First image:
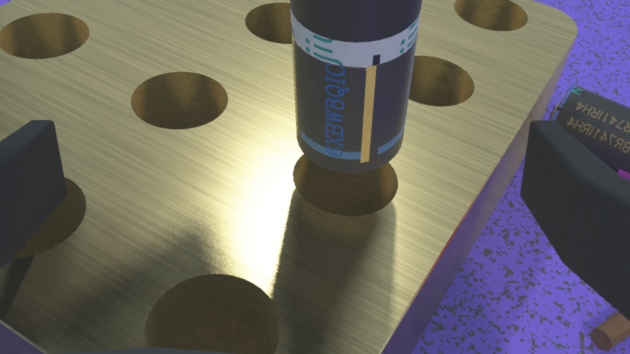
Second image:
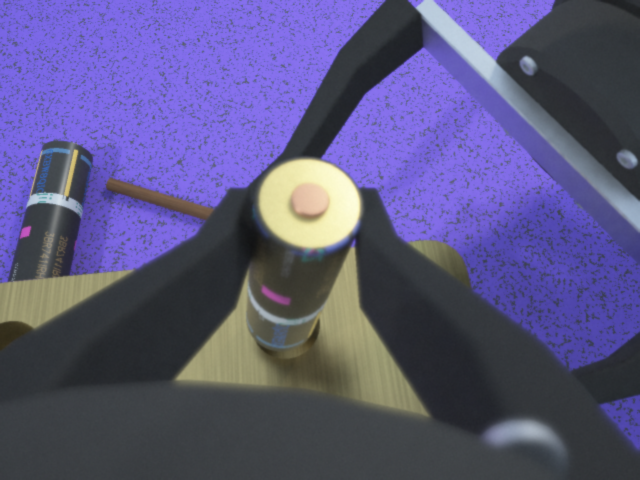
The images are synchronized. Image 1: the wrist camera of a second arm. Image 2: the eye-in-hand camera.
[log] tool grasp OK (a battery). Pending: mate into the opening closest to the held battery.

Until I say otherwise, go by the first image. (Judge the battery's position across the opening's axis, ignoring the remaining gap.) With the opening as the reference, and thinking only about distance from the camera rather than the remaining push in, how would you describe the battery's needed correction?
Closer to the camera

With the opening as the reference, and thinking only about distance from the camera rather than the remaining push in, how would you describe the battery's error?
Further from the camera than the target

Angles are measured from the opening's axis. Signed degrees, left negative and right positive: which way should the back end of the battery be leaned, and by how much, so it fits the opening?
+4°

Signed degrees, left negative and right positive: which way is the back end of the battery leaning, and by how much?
-4°

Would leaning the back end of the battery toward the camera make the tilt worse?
Yes

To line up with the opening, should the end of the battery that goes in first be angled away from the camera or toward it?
toward
